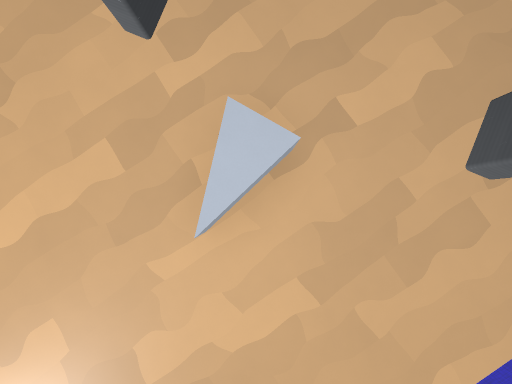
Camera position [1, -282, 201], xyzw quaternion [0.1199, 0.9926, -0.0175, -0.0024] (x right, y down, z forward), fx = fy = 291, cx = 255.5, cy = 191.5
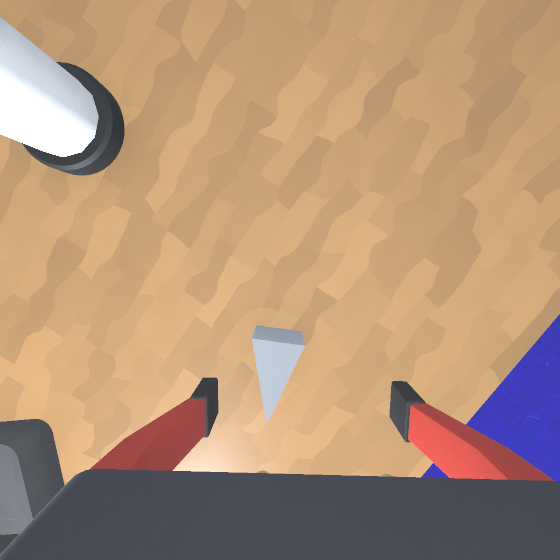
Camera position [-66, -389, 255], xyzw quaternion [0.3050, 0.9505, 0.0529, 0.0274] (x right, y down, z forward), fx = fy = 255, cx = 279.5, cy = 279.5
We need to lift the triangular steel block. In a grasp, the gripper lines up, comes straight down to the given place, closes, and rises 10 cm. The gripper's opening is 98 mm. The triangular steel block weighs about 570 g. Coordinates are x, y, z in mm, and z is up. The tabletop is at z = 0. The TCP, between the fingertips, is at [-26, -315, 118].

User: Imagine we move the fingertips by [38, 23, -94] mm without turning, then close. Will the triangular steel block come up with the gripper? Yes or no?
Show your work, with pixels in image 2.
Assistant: Open fingertips: [227, 379] and [329, 381]
Their height above the table: 23 mm
Way in: clear.
The fingers overlap it by 16 mm from their tips.
Width at the pads: 26 mm
Once gripped, the pads press on it about 15° from head-on.
Weight: about 570 g
Center of mass: [275, 360], 18 mm horizontally from the middle of where it's gripped
The pads can hold that.
Answer: Yes

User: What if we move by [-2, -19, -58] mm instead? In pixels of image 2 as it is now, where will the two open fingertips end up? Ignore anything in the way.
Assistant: [225, 334] and [349, 336]

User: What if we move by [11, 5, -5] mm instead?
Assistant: [210, 406] and [375, 409]
